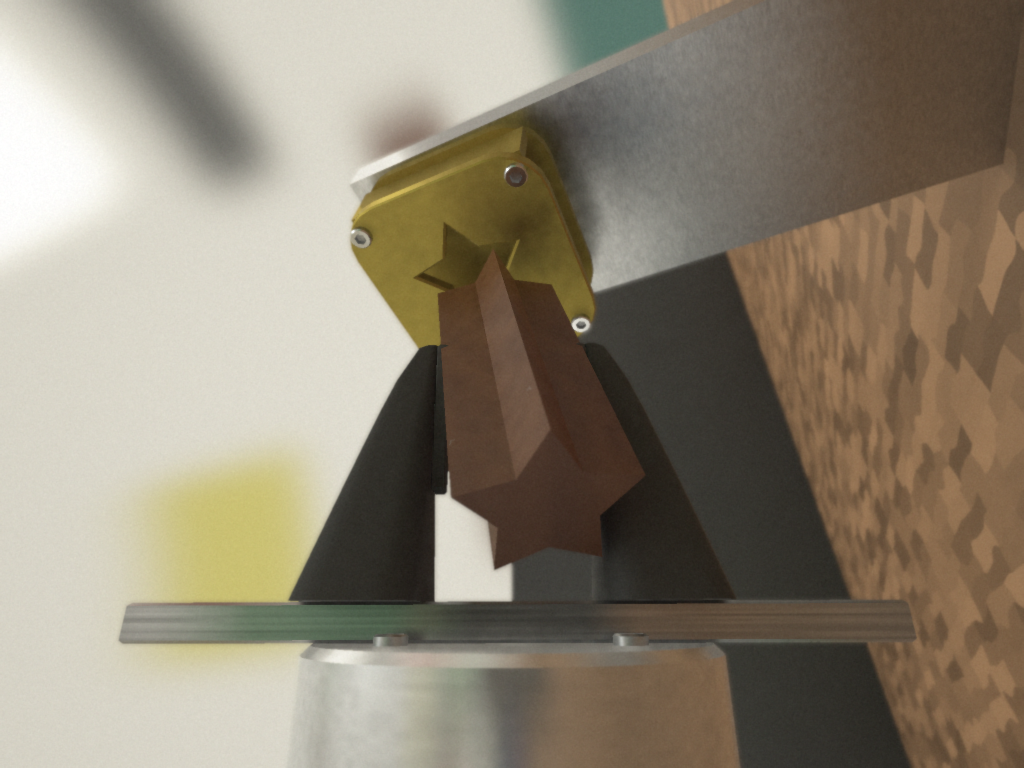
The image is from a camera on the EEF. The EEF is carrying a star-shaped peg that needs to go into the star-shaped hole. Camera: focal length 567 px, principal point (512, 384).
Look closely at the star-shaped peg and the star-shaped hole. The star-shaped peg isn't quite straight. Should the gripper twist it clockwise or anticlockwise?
anticlockwise

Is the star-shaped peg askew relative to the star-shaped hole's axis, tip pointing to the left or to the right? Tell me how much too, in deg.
9.4° left

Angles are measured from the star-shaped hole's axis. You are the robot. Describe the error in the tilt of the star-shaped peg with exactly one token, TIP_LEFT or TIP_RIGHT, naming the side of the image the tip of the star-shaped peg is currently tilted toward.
TIP_LEFT

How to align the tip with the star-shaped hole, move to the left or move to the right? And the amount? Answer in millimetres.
6.8 mm left

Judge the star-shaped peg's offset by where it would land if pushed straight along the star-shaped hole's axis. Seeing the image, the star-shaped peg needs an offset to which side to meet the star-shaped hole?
The left

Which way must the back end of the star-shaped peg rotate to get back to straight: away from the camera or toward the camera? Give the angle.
Away from the camera, 12.7°

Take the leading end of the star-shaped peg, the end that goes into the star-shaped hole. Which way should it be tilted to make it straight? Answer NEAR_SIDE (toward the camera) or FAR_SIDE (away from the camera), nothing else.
NEAR_SIDE

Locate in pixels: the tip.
(495, 305)

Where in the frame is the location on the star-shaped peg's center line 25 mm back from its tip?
(509, 358)

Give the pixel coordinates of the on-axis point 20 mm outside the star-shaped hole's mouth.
(462, 323)

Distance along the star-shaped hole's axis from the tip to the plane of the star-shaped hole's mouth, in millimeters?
12.5 mm

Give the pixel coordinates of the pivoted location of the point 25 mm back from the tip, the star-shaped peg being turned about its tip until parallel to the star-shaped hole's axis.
(485, 377)

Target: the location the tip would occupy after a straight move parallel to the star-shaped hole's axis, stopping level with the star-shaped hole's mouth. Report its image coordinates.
(500, 276)
